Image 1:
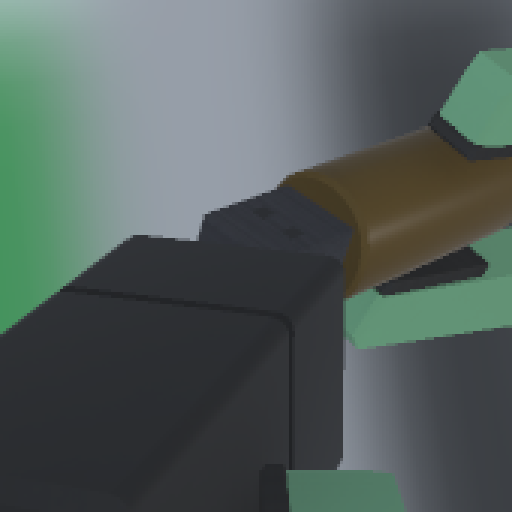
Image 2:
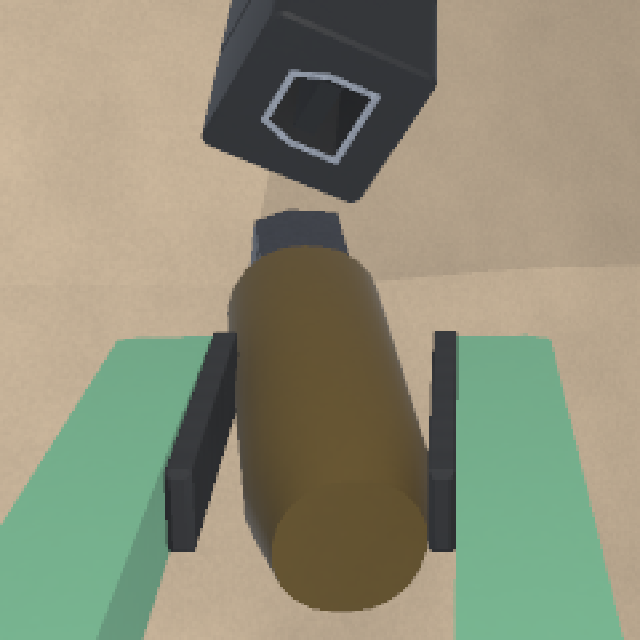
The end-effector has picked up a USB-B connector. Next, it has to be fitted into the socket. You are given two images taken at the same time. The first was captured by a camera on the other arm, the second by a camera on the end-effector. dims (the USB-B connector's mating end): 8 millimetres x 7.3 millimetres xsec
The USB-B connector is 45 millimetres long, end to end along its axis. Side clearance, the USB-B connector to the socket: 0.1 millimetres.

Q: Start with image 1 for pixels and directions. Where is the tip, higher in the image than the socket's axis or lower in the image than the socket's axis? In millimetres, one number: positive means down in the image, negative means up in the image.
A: -1.2
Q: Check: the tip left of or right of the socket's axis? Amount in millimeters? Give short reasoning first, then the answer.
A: Tip at (225, 273), socket at (234, 349)
Gap along the axis ≈ 13.2 mm
Pushed straight in, it lands at (168, 326)
Its miss has a component of 66.3 px left
Scale that way ≈ 12.08 px/mm
Offset = 66.3 / 12.08 = 5.5 mm
Answer: left, 5.5 mm
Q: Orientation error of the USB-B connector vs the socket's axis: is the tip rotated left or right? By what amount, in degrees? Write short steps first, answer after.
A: Tip at (225, 273)
30 mm back along its center line: (424, 194)
If it were straight, that would be at (324, 181)
The difference has a component of 105.8 px right
At about 9.74 px/mm, that's 105.8 / 9.74 = 10.9 mm
Its tail end leans asin(10.9 / 30) = 21° that way, so its tip points left
Answer: left, 21°
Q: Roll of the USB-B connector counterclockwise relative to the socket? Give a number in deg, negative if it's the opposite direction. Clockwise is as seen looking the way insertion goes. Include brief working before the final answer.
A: Across its tip, its midline runs from (192, 249) to (258, 298)
Matched to the socket, that would run from (190, 263) to (260, 284)
So it's rolled about 20° counterclockwise
Answer: 20
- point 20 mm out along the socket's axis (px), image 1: (309, 269)
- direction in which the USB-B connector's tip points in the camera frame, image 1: [-0.66, 0.17, -0.73]
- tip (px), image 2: (291, 250)
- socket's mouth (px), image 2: (317, 113)
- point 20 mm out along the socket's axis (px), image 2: (299, 258)
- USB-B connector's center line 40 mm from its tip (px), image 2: (341, 502)
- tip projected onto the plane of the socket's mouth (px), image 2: (303, 156)
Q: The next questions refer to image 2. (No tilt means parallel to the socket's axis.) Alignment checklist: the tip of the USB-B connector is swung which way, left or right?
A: left
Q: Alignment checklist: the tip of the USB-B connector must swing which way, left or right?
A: right
